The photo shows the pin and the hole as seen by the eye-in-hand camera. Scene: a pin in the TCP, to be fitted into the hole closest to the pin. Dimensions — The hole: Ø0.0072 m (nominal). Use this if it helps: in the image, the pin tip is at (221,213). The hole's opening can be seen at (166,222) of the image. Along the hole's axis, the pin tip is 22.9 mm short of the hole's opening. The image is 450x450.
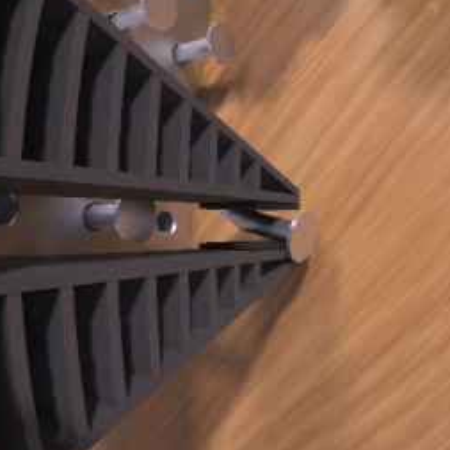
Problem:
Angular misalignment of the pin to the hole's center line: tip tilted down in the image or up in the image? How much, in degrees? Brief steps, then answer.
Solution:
Tip at (221,213)
20 mm back along its center line: (283,230)
If it were straight, that would be at (285,212)
The difference has a component of 18.2 px down in the image
At about 4.07 px/mm, that's 18.2 / 4.07 = 4.5 mm
Its back end leans asin(4.5 / 20) = 13° that way, so its tip points up in the image
Final answer: up, 13°
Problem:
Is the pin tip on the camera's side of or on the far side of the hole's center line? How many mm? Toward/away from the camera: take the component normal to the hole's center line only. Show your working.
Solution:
Tip at (221,213), hole at (166,222)
Gap along the axis ≈ 22.9 mm
Pushed straight in, it lands at (162,214)
Its miss has a component of 3.9 px towards the camera
Scale that way ≈ 2.33 px/mm
Offset = 3.9 / 2.33 = 1.7 mm
Final answer: camera's side, 1.7 mm
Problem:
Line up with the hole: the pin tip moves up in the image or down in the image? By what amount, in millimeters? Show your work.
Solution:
Tip at (221,213), hole at (166,222)
Gap along the axis ≈ 22.9 mm
Pushed straight in, it lands at (162,214)
Its miss has a component of 8.3 px up in the image
Scale that way ≈ 3.34 px/mm
Offset = 8.3 / 3.34 = 2.5 mm
Final answer: down, 2.5 mm
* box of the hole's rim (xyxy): [157, 210, 174, 234]
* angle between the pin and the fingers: 92°
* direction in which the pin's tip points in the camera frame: [-0.88, -0.23, 0.41]
